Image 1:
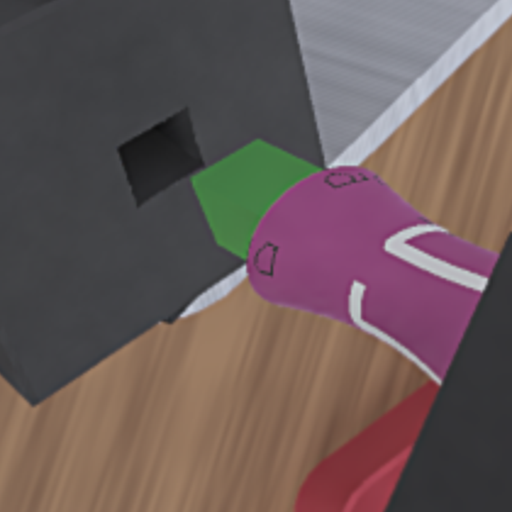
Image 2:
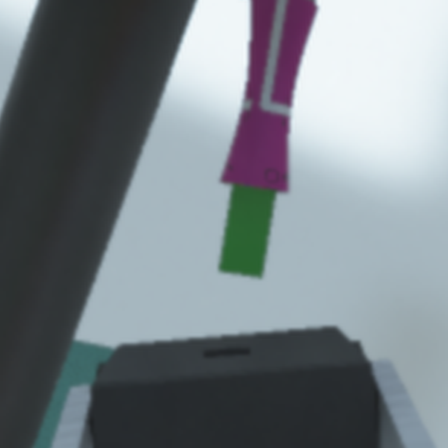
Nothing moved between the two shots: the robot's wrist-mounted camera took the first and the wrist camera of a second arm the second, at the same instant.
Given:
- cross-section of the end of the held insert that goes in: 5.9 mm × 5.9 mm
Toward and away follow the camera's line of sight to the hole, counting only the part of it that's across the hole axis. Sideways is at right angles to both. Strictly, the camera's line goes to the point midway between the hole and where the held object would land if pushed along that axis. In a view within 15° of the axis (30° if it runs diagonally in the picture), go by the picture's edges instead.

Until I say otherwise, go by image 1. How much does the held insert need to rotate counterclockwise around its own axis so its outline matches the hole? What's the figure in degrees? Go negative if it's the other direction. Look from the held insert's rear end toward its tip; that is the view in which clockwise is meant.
+1
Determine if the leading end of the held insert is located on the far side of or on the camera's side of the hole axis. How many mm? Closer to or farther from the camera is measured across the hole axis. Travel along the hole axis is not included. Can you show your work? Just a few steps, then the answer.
Image 1: tip at (235, 190), hole at (162, 157)
Image 2: tip at (239, 274), hole at (226, 352)
Let g be the gap along the axis, d the offset away from image 1's camera, and s the offset downward in image 1
s ≈ -1.4 mm
In image 1 it looks 5.6 mm out along the axis: 0.7 g + 0.71 d + 0.01 s = 5.6
In image 2 it looks 10.2 mm out along the axis: 0.99 g - 0.07 d + 0.15 s = 10.2
Solving: g = 10.4 mm, d = -2.3 mm
Final answer: camera's side, 2.3 mm
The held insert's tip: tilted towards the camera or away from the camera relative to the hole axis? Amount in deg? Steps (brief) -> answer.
If it were straight, the held insert would be seen about 48° from end-on
It's seen about 35° from end-on
Its rear end leans 48 - 35 = 13° towards the camera, so its tip points away from the camera
Final answer: away, 13°
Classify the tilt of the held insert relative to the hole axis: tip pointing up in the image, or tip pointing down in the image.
down
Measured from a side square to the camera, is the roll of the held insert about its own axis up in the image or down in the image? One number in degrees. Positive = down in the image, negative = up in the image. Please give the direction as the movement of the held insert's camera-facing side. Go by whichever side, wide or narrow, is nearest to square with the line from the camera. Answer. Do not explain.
-34
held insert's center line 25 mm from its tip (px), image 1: (440, 298)
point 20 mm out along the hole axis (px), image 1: (320, 278)
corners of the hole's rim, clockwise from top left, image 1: (117, 148), (187, 107), (204, 165), (138, 206)
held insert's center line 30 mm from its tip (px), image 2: (276, 46)
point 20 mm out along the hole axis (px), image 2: (213, 202)
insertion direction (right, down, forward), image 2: [0.08, 0.99, 0.12]
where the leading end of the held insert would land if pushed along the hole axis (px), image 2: (246, 350)
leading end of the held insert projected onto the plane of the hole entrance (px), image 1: (156, 130)
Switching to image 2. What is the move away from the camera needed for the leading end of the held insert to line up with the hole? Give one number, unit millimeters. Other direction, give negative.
+0.2
